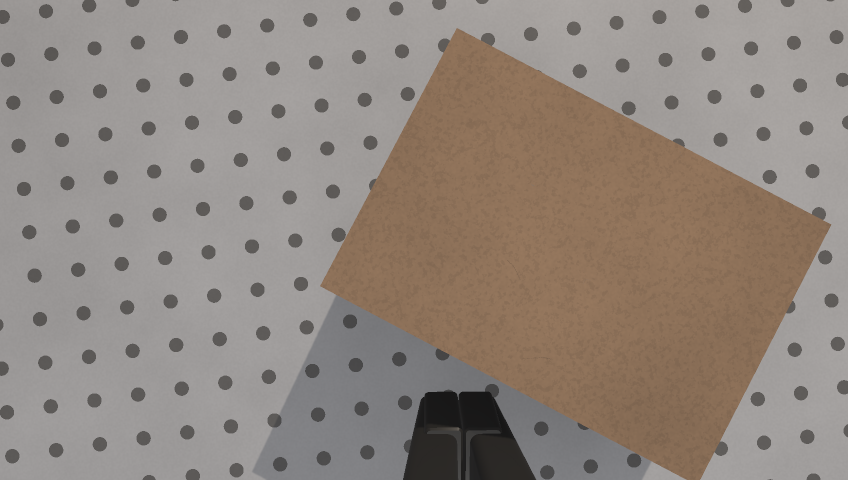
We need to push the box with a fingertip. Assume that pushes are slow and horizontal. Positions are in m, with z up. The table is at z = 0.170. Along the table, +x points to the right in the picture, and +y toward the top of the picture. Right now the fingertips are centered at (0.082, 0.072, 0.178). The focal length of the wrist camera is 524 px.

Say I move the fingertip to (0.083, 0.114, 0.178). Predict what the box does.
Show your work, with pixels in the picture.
The push goes from (457, 423) to (463, 276).
In the picture, it goes mostly up.
The center of mass is at (555, 254). Projected to the push's height, it's at (544, 253).
The push's line passes left of the center of mass.
Pushing up, left of the center of mass, turns it clockwise.
Answer: It slides, and turns clockwise by about 25° (seen from above).
